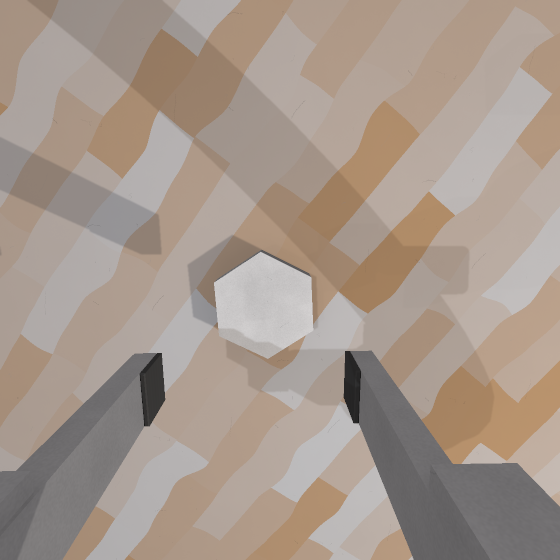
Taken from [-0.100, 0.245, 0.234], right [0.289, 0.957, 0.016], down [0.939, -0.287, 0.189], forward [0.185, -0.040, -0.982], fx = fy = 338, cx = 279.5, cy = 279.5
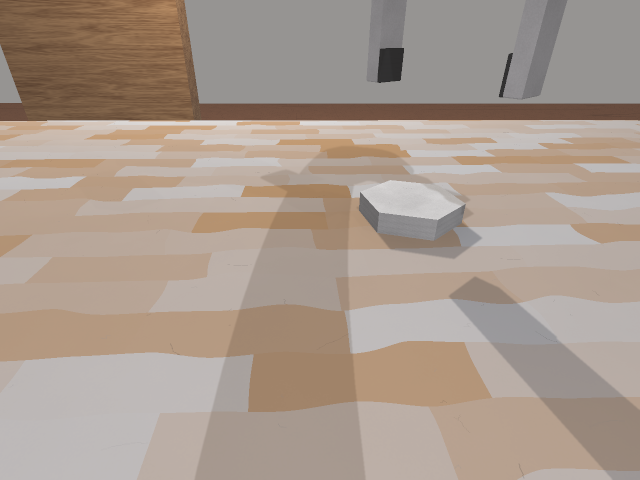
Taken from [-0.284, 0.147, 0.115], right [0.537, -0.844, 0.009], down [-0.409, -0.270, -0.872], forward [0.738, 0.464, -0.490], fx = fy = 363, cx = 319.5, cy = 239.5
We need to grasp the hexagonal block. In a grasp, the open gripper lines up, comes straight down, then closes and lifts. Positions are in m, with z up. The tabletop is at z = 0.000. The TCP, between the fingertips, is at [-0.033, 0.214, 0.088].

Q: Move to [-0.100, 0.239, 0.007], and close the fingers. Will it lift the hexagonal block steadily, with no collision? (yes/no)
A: no
